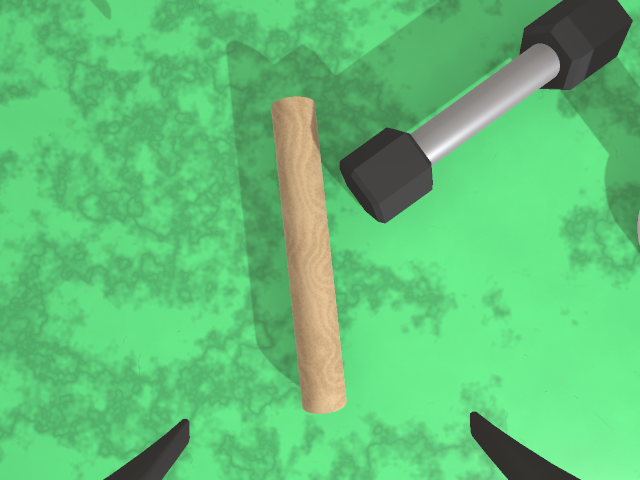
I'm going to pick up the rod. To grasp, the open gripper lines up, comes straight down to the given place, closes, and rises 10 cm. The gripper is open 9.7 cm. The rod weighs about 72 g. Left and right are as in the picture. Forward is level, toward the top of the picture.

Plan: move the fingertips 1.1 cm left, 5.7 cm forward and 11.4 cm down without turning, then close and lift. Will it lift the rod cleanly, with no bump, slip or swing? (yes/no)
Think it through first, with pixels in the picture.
Open fingertips: (236, 257) and (384, 252)
Their height above the table: 0.9 cm
Way in: clear.
The fingers overlap it by 1.9 cm from their tips.
Width at the pads: 2.8 cm
Once gripped, the pads press on it about 5° from head-on.
Weight: about 72 g
Center of mass: (308, 253), 0.1 cm horizontally from the middle of where it's gripped
The pads can hold that.
Answer: yes
